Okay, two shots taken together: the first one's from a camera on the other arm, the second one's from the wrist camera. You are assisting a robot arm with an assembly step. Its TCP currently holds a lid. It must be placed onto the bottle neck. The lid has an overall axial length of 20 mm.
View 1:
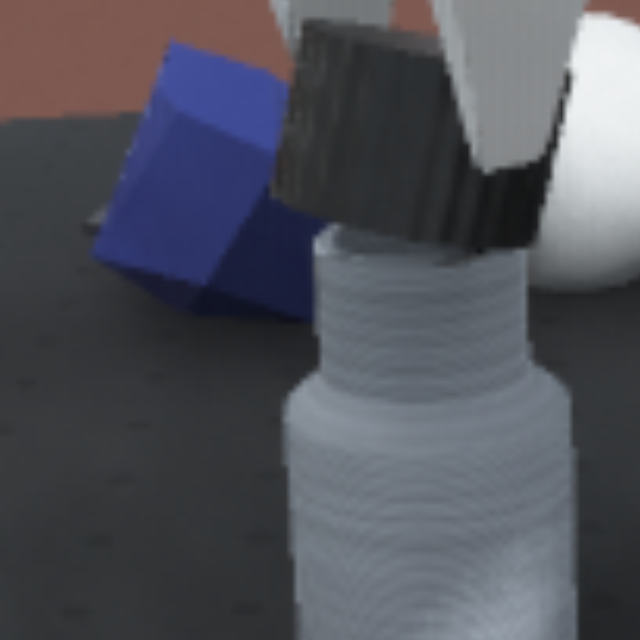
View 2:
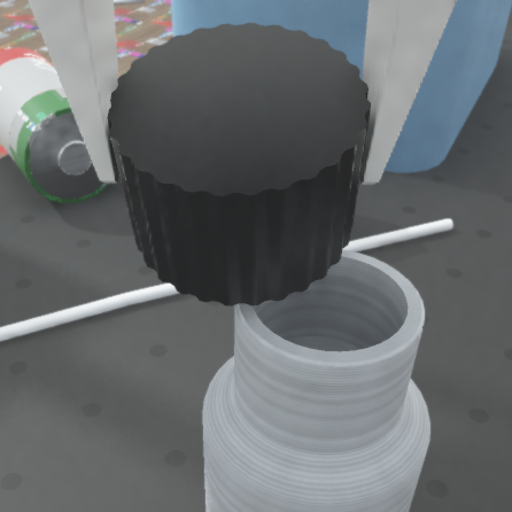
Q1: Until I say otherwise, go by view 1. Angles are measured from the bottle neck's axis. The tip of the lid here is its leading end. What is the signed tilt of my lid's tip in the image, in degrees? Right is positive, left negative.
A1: -14°

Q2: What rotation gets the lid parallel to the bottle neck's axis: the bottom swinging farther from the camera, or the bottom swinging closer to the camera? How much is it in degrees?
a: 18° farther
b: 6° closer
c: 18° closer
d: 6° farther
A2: d

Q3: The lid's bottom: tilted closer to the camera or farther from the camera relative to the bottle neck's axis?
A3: closer

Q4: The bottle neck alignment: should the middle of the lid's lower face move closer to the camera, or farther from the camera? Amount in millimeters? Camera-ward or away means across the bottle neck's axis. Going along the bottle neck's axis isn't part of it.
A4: farther, 15.9 mm

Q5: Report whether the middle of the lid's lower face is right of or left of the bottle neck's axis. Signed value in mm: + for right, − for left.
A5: -1.9

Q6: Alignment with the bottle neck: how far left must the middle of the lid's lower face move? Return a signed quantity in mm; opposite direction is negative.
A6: -1.9
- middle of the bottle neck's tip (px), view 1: (418, 234)
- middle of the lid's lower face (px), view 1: (401, 216)
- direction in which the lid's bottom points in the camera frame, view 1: [-0.17, 0.96, 0.23]
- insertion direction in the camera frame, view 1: [0.09, 0.95, 0.31]
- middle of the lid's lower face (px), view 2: (242, 217)
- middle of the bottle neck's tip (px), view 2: (329, 299)
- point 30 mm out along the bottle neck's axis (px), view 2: (355, 88)
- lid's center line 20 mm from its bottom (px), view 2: (237, 104)
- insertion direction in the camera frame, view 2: [0.01, 0.75, 0.67]
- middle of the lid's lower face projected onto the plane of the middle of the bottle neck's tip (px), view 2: (241, 256)
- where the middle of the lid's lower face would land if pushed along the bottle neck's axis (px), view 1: (404, 271)
